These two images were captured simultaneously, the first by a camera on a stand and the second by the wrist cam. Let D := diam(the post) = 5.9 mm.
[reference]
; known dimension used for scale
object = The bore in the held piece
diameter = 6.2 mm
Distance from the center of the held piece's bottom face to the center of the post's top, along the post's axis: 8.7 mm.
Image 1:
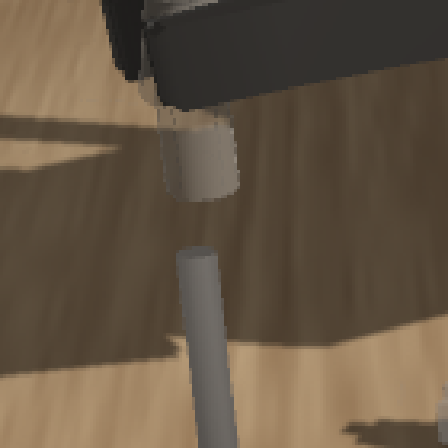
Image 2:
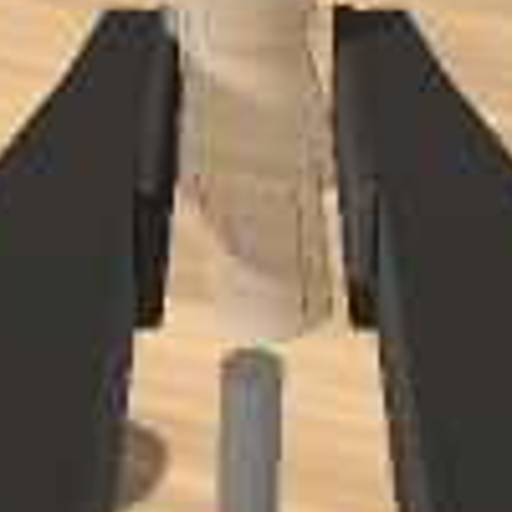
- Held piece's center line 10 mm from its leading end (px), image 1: (195,124)

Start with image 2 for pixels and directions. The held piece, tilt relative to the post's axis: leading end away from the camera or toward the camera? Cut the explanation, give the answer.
Toward

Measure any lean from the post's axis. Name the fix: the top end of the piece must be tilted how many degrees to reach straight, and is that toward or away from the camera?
2 degrees toward the camera

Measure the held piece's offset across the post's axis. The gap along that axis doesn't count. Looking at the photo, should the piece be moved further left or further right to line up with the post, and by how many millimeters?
Further left, 1.8 mm

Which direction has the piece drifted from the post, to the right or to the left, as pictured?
It has drifted to the right.
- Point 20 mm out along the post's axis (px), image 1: (180,118)
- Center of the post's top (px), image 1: (195,252)
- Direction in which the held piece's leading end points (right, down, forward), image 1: [0.03, 0.84, 0.54]
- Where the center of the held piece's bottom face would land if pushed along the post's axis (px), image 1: (209,246)
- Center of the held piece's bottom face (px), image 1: (203,188)

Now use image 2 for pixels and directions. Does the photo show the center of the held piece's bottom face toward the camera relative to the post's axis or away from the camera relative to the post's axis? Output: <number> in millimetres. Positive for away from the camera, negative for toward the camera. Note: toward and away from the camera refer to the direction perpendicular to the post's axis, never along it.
-2.8

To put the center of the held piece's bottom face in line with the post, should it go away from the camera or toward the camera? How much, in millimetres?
Away, 2.8 mm
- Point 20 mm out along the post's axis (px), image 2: (255,194)
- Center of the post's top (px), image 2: (251,366)
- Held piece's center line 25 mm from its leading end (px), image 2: (248,73)
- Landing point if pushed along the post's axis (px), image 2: (271,384)

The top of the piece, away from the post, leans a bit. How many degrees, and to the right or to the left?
6° to the left

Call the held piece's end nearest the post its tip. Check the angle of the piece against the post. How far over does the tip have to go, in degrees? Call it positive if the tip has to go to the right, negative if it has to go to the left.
-6°
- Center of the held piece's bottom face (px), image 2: (273,312)

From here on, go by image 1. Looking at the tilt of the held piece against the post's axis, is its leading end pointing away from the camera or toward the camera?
Away
